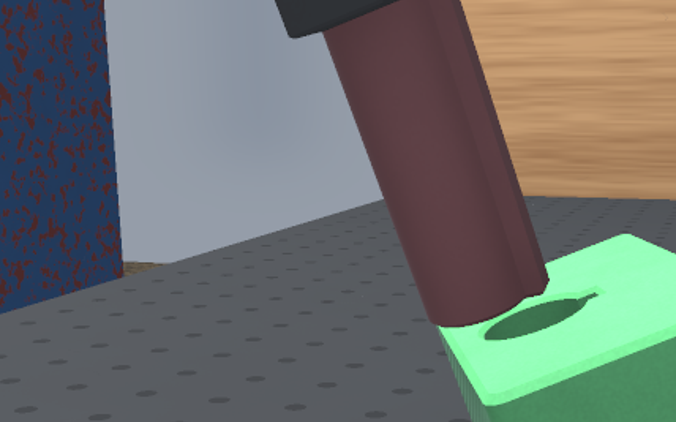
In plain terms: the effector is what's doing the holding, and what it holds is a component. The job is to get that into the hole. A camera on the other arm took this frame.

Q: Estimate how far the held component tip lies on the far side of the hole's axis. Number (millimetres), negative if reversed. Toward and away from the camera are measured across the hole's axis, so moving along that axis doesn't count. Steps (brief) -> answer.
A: Tip at [480, 305], hole at [532, 315]
Gap along the axis ≈ 7.5 mm
Pushed straight in, it lands at [493, 340]
Its miss has a component of 10.4 px towards the camera
Scale that way ≈ 1.39 px/mm
Offset = 10.4 / 1.39 = 7.5 mm
Answer: -7.5
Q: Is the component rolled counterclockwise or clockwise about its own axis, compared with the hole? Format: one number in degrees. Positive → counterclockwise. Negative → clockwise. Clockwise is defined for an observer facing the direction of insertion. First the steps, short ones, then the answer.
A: Across its tip, its midline runs from [428, 316] to [535, 293]
Matched to the hole, that would run from [427, 325] to [534, 284]
So it's rolled about 25° clockwise
Answer: -25
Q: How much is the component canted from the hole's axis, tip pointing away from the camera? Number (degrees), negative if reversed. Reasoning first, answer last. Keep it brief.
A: If it were straight, the component would be seen about 76° from end-on
It's seen about 71° from end-on
Its back end leans 76 - 71 = 5° towards the camera, so its tip points away from the camera
Answer: 5
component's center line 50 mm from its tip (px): [392, 51]
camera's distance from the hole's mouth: 21.0 cm
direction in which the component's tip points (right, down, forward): [0.34, 0.88, 0.35]
